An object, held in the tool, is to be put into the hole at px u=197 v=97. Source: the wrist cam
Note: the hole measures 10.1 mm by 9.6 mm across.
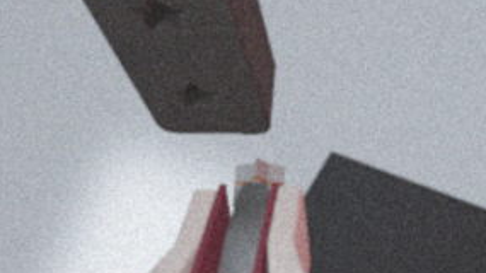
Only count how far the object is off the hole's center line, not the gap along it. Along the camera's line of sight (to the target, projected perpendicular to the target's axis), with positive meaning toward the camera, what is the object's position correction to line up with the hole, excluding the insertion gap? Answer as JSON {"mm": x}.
{"mm": -14}
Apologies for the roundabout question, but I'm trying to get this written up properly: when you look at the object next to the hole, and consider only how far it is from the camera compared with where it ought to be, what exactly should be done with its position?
Move it farther from the camera
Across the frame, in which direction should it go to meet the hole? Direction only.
left
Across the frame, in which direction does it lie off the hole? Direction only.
right
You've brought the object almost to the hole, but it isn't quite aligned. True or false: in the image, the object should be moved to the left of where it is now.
True
